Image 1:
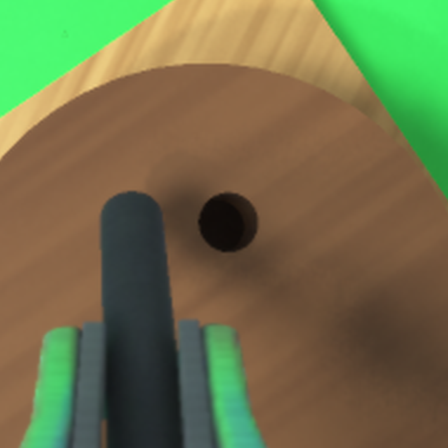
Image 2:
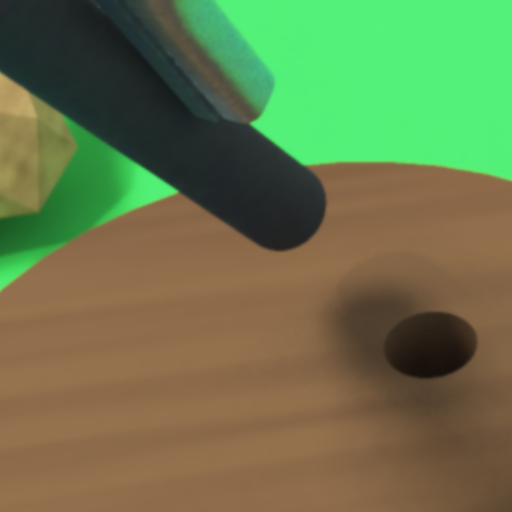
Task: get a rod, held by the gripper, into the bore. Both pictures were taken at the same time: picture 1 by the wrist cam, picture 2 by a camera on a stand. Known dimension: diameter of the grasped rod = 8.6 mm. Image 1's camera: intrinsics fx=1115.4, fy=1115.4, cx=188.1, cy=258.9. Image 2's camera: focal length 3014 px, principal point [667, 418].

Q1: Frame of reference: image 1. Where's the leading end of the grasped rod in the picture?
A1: [131, 218]
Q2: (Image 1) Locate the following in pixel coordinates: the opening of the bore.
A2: [228, 222]
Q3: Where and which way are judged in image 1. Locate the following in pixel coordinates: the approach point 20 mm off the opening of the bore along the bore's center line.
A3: [240, 217]
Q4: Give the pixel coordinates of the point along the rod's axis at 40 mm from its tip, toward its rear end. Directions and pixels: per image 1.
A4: [144, 413]
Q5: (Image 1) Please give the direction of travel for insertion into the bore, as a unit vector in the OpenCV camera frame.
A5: [-0.04, 0.00, 1.00]
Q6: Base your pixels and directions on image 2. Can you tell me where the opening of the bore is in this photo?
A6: [430, 344]
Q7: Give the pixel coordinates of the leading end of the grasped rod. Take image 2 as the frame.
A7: [283, 206]
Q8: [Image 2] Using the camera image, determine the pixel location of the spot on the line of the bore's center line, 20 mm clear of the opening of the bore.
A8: [408, 188]
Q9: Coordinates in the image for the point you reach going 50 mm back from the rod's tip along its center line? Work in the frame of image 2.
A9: [53, 41]
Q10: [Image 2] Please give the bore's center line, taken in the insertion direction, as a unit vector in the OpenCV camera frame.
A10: [0.04, 0.69, 0.73]
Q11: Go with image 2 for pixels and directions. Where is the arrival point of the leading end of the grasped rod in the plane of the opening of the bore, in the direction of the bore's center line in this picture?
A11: [300, 302]
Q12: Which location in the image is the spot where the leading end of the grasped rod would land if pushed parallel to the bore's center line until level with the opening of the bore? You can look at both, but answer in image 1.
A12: [132, 221]
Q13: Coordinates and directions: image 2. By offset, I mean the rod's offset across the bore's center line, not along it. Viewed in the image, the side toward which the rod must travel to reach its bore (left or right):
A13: Right
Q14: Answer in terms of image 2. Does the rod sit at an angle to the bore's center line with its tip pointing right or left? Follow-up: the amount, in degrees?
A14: right, 17°
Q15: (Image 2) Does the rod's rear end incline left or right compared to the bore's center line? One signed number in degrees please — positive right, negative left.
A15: -17
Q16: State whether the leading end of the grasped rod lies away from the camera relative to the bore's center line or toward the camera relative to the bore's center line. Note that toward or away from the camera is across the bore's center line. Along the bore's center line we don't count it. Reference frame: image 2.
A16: away
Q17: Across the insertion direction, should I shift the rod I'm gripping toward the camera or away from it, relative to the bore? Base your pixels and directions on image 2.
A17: I should shift it toward the camera.
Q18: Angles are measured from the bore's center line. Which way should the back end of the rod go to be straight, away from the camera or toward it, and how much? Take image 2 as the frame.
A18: Away from the camera, 30 degrees.
